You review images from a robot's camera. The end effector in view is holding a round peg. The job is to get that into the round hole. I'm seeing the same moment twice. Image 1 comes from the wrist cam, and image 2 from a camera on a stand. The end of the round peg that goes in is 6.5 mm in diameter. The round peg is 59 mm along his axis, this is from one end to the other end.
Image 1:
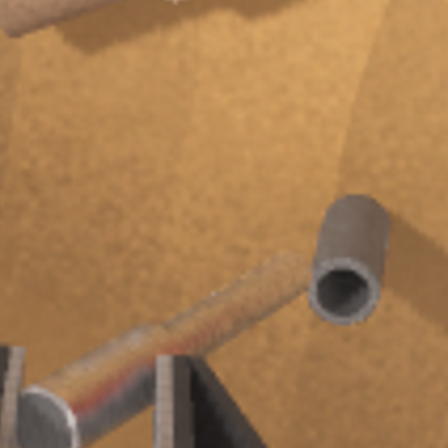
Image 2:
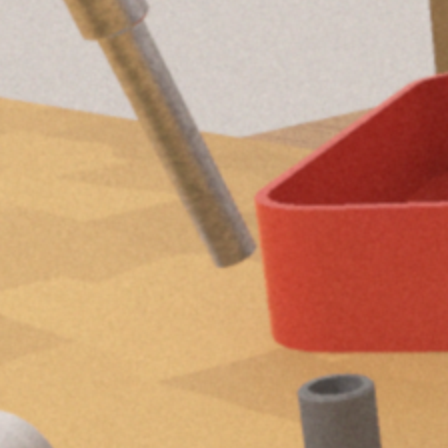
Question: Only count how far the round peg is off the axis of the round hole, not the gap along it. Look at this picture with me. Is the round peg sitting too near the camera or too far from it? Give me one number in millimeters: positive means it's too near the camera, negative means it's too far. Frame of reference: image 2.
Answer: -3.7 mm

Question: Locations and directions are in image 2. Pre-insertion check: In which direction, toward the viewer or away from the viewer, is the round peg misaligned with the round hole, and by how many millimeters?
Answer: Away from the viewer, 3.7 mm

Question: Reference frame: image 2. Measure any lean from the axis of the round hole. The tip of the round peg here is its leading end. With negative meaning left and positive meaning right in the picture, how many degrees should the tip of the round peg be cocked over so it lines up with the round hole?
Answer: -17°

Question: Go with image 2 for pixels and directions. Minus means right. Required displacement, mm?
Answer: -11.5 mm

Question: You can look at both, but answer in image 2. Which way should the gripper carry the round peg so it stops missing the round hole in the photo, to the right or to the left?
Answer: It should carry it to the right.

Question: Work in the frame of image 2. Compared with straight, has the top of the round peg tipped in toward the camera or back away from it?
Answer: It has tipped 12 degrees in toward the camera.
